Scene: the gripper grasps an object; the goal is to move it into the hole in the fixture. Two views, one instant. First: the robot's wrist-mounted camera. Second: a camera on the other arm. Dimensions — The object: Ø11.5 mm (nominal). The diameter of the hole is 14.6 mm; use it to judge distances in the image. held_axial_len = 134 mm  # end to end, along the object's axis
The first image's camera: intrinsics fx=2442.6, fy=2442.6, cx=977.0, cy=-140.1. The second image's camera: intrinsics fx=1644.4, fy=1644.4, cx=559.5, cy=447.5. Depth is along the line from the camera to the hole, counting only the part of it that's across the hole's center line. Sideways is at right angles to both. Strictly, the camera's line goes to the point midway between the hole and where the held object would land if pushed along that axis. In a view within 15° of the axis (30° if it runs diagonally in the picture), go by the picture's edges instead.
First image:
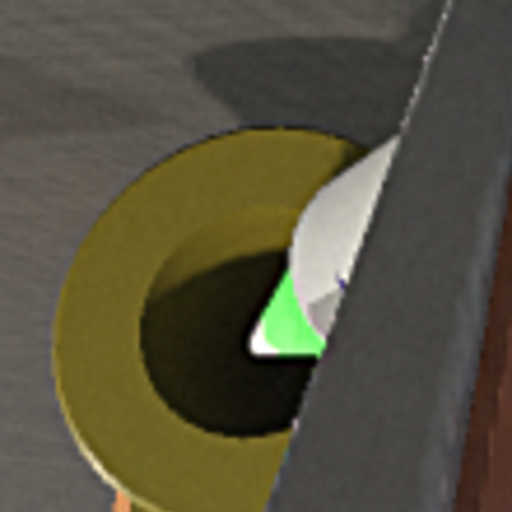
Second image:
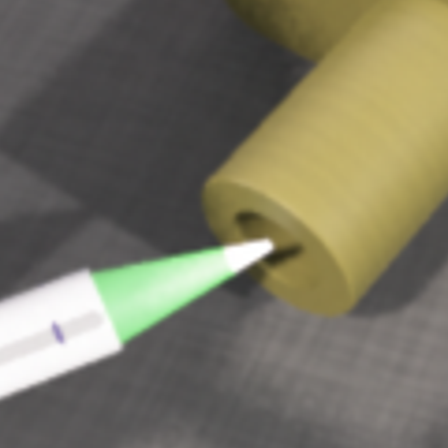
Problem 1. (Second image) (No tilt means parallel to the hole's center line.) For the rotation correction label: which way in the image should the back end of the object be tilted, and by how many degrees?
Right, 26°

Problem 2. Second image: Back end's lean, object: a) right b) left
b

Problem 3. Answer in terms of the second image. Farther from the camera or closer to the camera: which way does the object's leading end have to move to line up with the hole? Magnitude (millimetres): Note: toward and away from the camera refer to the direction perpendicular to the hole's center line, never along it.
farther, 1 mm

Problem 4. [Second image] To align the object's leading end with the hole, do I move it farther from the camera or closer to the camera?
farther

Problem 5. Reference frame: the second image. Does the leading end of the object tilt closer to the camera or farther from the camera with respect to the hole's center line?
closer

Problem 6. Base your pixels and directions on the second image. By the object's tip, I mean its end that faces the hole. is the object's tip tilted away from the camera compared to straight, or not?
no
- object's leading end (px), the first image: (259, 343)
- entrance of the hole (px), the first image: (256, 320)
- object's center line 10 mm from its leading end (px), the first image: (313, 312)
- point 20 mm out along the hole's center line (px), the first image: (160, 251)
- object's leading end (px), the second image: (269, 244)
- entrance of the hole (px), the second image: (276, 250)
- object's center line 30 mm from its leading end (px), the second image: (56, 327)
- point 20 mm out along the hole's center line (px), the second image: (183, 354)
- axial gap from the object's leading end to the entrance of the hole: 0 mm
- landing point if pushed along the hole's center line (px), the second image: (271, 242)
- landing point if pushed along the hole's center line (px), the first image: (261, 345)
